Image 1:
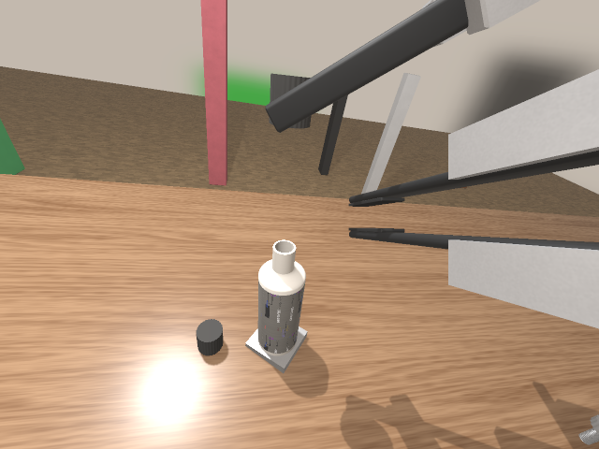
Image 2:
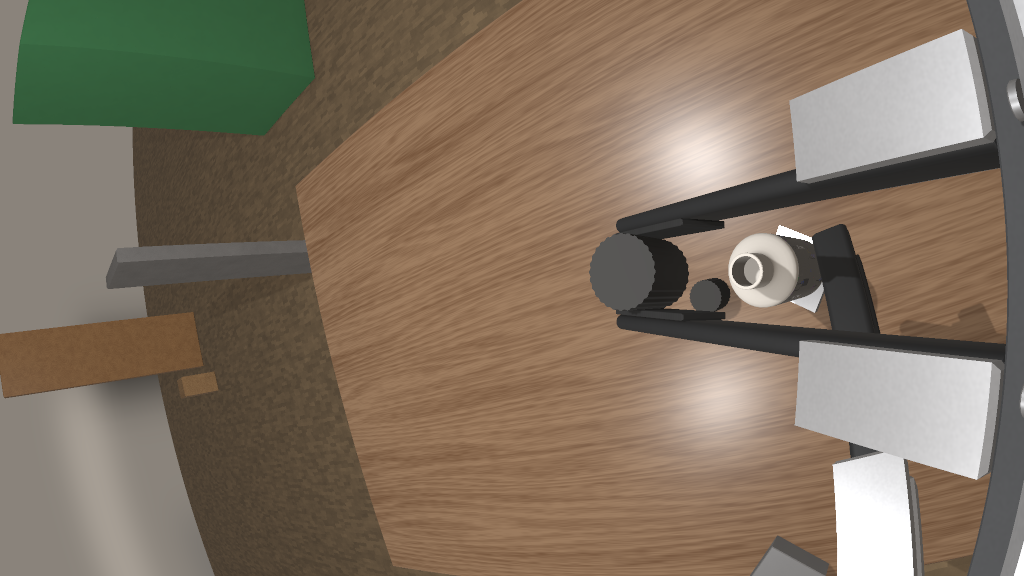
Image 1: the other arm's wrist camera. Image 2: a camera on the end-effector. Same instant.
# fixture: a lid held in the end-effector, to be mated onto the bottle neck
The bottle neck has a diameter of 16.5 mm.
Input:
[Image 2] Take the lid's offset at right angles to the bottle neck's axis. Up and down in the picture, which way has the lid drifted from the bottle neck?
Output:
Up
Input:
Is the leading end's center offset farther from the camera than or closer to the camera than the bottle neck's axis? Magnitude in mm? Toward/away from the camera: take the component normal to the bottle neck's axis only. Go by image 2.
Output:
2.4 mm farther
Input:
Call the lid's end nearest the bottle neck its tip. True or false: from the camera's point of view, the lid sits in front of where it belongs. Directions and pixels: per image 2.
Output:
False
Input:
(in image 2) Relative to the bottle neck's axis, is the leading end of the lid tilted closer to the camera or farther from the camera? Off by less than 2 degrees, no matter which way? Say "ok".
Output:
ok
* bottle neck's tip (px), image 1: [284, 246]
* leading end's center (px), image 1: [289, 124]
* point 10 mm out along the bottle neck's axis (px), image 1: [285, 235]
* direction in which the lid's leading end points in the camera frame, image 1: [-0.10, 0.86, 0.51]
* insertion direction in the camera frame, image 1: [-0.09, 0.83, 0.55]
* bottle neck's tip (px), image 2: [745, 271]
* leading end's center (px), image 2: [657, 273]
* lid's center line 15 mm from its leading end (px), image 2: [634, 272]
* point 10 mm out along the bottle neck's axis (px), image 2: [738, 271]
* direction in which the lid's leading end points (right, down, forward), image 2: [0.68, 0.00, 0.73]
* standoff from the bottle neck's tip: 82.3 mm
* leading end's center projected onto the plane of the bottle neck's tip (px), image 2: [740, 269]
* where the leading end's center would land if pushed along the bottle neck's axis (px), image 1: [281, 245]
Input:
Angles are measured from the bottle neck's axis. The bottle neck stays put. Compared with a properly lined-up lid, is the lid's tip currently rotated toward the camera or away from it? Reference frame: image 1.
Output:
The tip is rotated 3° toward the camera.
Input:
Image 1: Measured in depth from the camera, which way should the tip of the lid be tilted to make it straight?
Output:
Away from the camera
